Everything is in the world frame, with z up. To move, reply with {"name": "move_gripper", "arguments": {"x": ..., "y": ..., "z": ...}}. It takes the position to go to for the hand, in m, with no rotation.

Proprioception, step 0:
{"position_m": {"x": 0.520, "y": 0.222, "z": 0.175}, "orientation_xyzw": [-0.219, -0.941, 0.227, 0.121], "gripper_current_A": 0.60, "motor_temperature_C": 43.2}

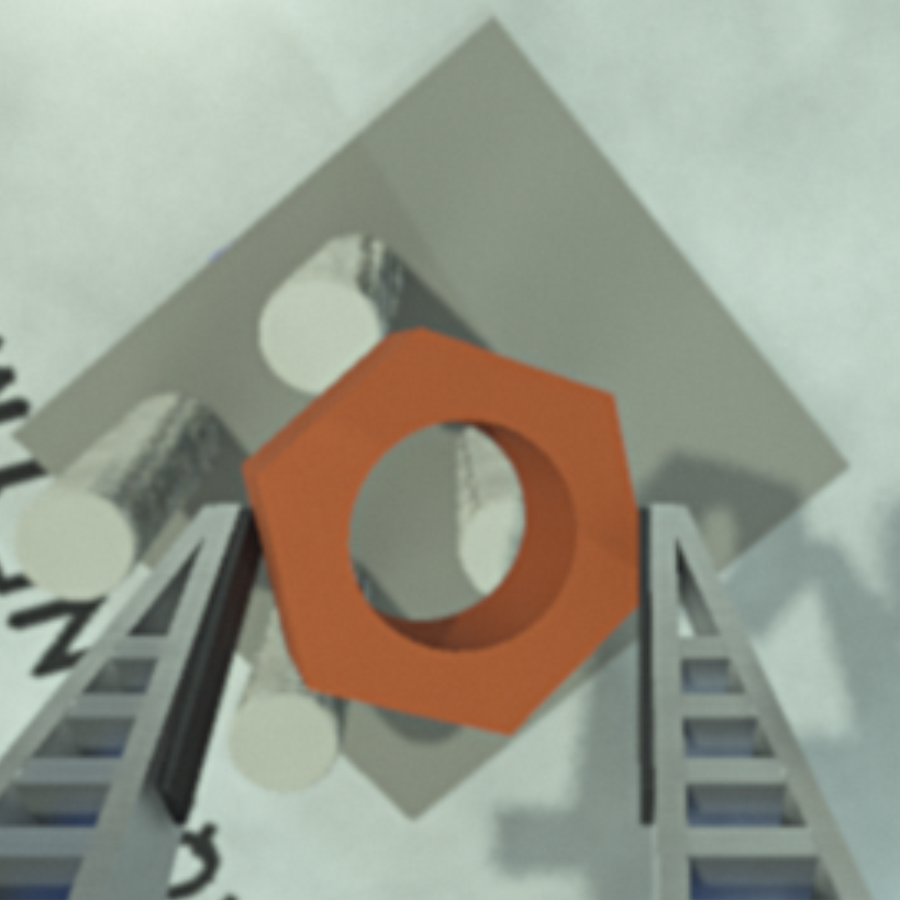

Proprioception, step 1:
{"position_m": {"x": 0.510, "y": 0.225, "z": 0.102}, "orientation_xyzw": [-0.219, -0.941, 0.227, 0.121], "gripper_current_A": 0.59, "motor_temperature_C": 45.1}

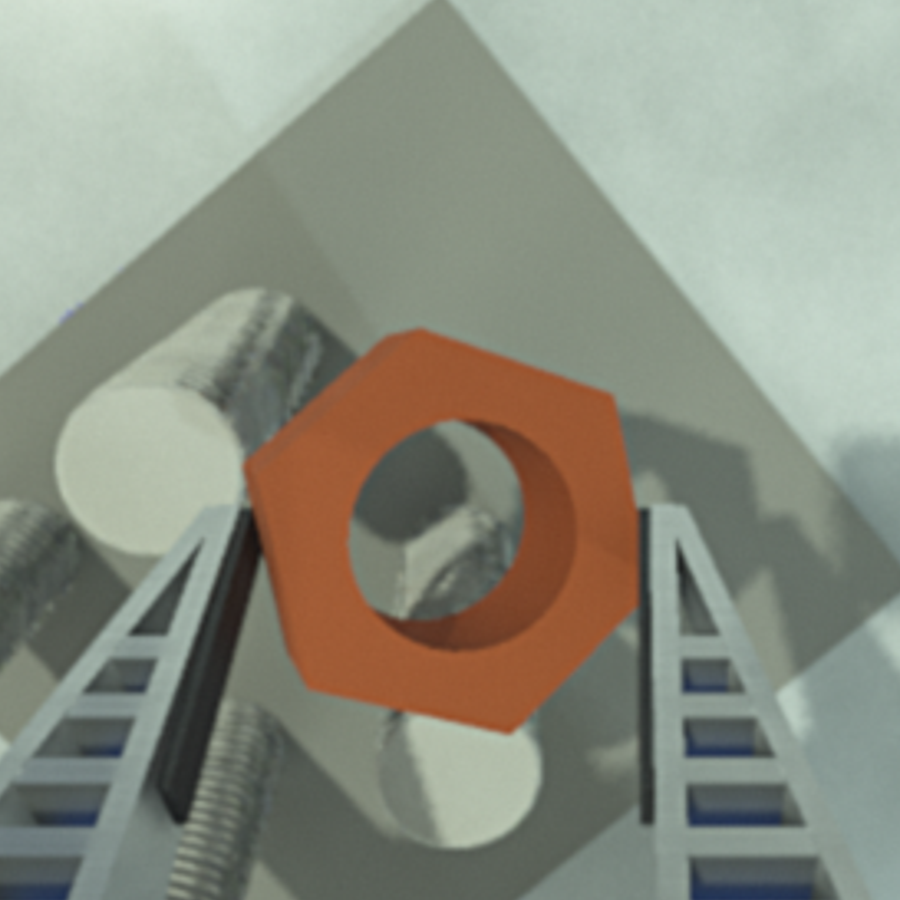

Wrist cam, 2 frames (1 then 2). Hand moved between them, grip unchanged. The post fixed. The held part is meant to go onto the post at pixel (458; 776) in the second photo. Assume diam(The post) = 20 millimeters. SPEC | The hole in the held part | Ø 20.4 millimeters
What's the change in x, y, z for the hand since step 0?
{"x": -0.010, "y": 0.003, "z": -0.073}
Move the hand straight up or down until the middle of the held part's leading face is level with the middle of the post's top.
{"name": "move_gripper", "arguments": {"x": 0.510, "y": 0.225, "z": 0.091}}
